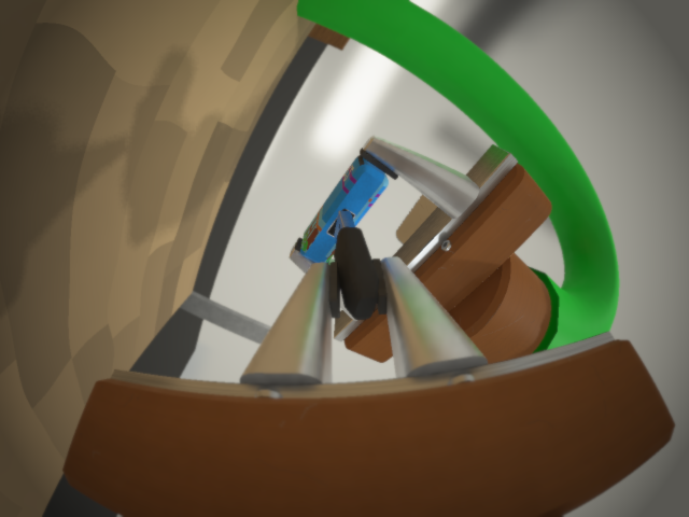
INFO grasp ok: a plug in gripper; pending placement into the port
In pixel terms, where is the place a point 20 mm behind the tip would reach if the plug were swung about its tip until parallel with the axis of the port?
[342, 254]

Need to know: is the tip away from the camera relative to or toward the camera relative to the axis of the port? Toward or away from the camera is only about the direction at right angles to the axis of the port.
Toward

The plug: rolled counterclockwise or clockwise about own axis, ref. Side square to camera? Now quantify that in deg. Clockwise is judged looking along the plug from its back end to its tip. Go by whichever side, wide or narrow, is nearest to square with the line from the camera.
22.3 deg clockwise

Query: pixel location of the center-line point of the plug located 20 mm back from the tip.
[351, 258]

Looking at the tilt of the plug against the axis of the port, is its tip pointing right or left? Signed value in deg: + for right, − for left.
-8.5

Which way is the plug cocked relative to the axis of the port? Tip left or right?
Left

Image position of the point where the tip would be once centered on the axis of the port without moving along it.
[340, 228]

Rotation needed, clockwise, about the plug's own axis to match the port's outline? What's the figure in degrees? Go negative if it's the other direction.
23.9

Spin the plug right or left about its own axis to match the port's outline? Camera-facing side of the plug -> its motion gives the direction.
Right

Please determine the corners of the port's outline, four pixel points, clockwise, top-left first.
[344, 208], [355, 215], [337, 238], [327, 232]

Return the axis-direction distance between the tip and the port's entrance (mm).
3.6

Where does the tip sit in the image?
[341, 223]

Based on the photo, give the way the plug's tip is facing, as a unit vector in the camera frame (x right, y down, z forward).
[-0.18, -0.68, 0.71]

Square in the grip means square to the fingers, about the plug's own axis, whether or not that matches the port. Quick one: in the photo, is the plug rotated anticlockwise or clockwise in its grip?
It's rotated clockwise in its grip.

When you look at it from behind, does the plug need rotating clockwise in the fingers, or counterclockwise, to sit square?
counterclockwise

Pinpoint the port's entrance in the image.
[340, 224]

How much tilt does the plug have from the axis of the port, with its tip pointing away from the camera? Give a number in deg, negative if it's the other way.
-6.4

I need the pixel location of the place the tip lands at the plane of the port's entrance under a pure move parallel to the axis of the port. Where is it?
[341, 219]

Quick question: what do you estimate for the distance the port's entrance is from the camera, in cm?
11.2 cm
